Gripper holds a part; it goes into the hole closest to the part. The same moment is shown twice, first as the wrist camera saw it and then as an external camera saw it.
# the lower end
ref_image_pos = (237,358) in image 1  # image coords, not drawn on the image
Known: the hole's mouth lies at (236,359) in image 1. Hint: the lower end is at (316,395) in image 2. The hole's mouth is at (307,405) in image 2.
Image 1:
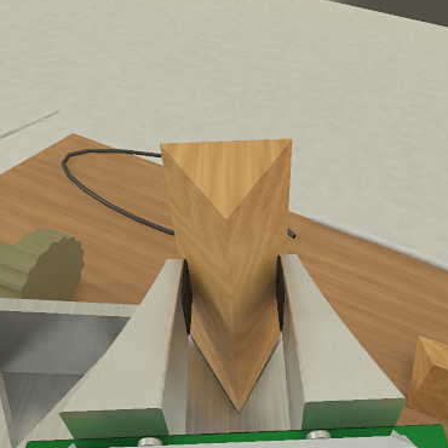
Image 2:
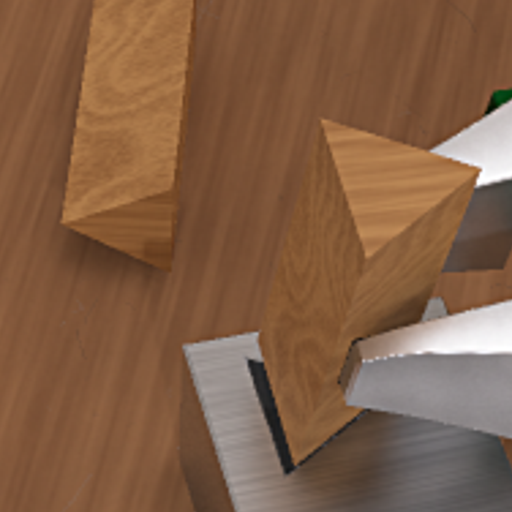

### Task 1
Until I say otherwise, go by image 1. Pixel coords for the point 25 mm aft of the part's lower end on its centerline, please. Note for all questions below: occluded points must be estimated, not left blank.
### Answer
(235,317)
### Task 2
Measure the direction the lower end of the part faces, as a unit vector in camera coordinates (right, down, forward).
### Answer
[0.03, 0.77, 0.64]
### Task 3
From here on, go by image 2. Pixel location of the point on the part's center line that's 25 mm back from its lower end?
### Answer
(334,341)
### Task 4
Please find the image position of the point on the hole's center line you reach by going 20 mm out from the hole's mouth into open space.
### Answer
(313,354)
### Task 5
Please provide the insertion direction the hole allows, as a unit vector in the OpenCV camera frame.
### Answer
[-0.02, 0.60, 0.80]
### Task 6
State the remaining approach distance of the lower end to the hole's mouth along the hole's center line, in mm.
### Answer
4 mm
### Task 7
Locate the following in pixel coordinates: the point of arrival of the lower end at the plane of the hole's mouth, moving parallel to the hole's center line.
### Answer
(315,404)
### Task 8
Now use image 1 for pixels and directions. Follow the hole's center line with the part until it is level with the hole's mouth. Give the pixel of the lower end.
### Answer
(236,363)
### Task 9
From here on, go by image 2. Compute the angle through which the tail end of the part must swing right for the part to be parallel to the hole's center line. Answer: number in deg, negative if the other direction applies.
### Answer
-7
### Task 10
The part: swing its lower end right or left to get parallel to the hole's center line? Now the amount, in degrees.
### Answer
7° right
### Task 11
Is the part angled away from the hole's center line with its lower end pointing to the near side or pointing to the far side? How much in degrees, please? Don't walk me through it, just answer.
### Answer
6° to the far side
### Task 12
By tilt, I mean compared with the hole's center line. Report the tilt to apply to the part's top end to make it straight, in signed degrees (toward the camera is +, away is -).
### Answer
-6°
